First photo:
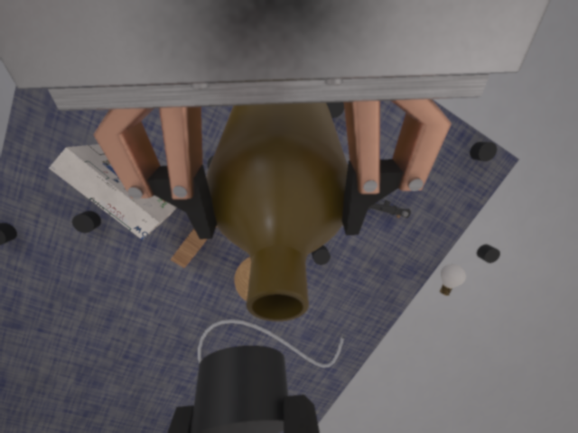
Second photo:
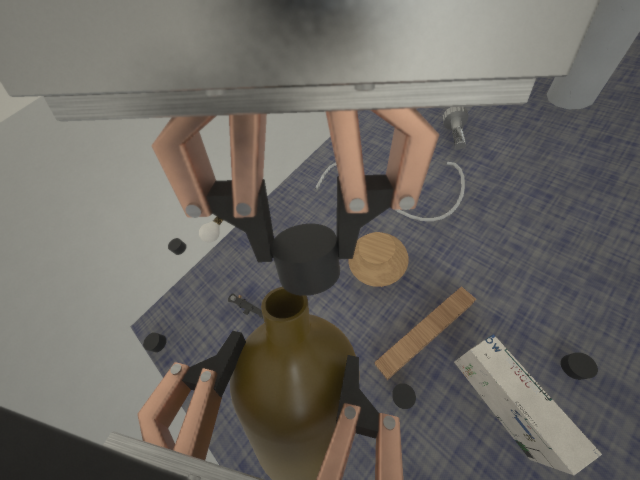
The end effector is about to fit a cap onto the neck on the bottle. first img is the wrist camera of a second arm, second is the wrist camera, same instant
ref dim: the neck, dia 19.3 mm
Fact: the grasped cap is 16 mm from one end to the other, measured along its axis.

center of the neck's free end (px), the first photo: (277, 307)
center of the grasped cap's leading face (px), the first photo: (243, 362)
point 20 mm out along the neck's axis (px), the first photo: (276, 382)
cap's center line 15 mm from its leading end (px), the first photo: (242, 429)
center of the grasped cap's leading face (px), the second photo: (309, 273)
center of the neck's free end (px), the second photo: (284, 302)
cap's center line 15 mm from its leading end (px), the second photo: (303, 242)
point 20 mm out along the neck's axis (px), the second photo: (279, 266)
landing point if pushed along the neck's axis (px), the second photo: (311, 296)
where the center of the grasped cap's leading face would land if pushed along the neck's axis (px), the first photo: (247, 317)
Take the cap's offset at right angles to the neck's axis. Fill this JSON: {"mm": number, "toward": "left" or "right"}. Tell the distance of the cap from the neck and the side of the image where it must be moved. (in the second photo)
{"mm": 11.2, "toward": "left"}
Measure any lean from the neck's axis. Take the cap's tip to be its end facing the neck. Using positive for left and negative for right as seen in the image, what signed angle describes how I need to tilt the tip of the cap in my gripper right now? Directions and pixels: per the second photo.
5°
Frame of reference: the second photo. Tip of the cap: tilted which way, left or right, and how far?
5° to the right
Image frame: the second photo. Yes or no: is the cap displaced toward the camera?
No
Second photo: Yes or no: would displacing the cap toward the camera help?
Yes
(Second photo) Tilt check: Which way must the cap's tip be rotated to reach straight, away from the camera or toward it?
The tip must be rotated 3° away from the camera.
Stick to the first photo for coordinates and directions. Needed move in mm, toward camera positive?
6.7 mm
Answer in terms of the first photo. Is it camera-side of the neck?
No.
